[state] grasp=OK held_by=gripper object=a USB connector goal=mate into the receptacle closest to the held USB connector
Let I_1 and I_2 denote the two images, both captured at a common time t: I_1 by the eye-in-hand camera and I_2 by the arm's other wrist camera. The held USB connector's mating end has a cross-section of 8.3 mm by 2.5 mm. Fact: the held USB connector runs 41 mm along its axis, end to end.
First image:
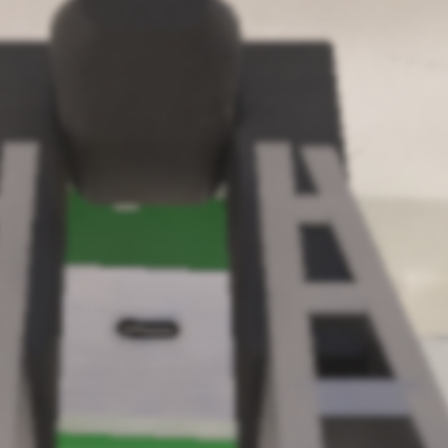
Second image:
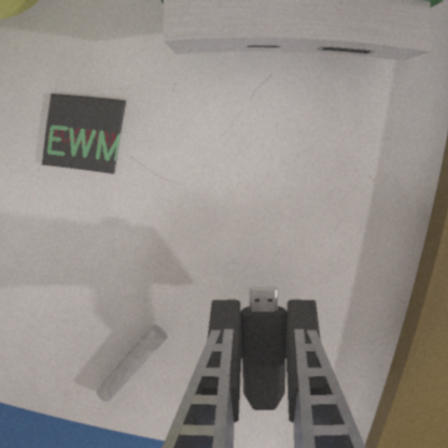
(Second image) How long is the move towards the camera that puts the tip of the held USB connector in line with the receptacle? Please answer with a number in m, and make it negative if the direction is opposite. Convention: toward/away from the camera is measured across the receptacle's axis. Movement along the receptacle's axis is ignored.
-0.0030
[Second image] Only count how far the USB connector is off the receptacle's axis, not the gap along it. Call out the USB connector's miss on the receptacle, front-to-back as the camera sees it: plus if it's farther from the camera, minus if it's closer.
-3.0 mm
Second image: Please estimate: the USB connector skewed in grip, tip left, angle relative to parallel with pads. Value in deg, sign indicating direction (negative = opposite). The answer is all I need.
0
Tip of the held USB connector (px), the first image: [147, 194]
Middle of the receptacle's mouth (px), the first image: [147, 329]
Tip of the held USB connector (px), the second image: [263, 287]
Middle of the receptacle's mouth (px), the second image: [263, 46]
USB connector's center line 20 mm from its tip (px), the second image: [263, 349]
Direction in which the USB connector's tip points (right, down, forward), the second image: [-0.01, -0.90, -0.43]
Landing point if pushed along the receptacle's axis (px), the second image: [263, 44]
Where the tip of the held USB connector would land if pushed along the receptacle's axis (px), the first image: [147, 351]
